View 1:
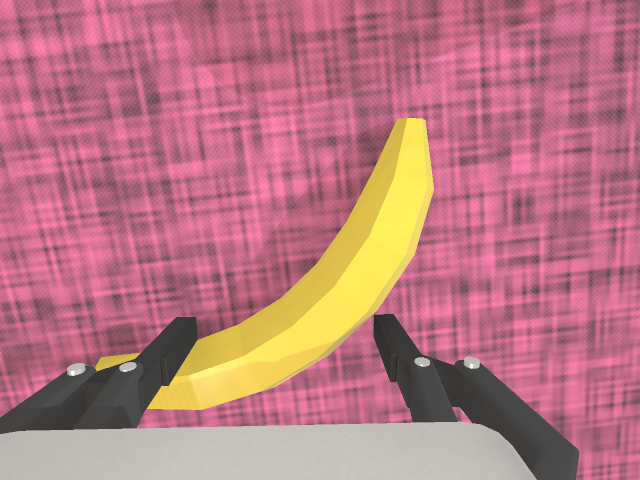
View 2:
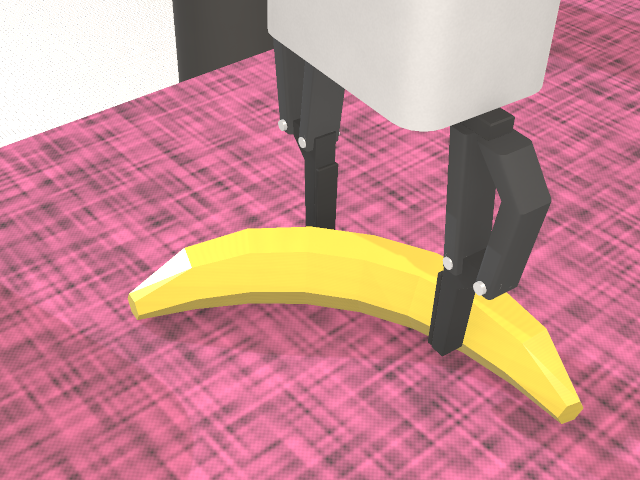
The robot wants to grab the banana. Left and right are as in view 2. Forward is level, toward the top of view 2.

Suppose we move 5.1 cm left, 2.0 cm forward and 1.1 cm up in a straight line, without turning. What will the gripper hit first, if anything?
Nothing
